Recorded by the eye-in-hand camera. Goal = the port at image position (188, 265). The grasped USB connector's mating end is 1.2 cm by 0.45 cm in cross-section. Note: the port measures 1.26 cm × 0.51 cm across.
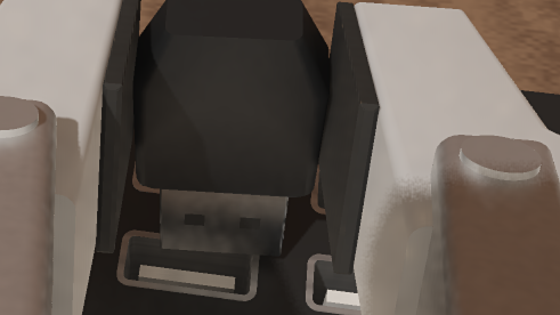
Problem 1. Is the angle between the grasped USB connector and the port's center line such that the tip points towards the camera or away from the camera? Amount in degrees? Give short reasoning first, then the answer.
If it were straight, the grasped USB connector would be seen about 32° from end-on
It's seen about 34° from end-on
Its back end leans 34 - 32 = 2° away from the camera, so its tip points towards the camera
=> 2 degrees towards
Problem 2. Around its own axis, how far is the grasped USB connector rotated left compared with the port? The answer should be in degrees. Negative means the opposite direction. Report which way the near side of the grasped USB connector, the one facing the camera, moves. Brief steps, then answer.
Across its tip, its midline runs from (161, 230) to (281, 238)
Matched to the port, that would run from (161, 228) to (281, 241)
So it's rolled about 3° right
=> -3
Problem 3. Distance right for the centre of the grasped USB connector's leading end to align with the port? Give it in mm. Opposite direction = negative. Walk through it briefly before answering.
Tip at (221, 234), port at (188, 265)
Gap along the axis ≈ 1.3 mm
Pushed straight in, it lands at (220, 241)
Its miss has a component of 28.8 px right
Scale that way ≈ 9.95 px/mm
Offset = 28.8 / 9.95 = 2.9 mm
=> -2.9
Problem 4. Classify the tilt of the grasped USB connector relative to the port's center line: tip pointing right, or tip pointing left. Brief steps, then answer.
Tip at (221, 234)
30 mm back along its center line: (233, 29)
If it were straight, that would be at (248, 39)
The difference has a component of 16.0 px left
At about 12.48 px/mm, that's 16.0 / 12.48 = 1.3 mm
Its back end leans asin(1.3 / 30) = 2° that way, so its tip points right
=> right
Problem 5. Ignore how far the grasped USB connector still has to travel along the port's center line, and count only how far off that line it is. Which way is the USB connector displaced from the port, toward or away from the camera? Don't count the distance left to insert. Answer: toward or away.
away
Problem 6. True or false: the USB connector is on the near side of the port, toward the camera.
False
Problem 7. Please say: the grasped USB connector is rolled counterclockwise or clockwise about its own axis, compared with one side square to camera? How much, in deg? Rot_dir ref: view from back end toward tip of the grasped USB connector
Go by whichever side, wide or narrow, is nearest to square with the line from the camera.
0 degrees
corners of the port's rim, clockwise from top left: (129, 235), (253, 251), (249, 295), (122, 278)
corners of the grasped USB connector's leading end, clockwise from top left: (163, 212), (281, 220), (280, 257), (159, 249)
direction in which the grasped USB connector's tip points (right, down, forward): [0.05, 0.64, 0.77]
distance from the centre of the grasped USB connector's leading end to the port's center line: 4.3 mm
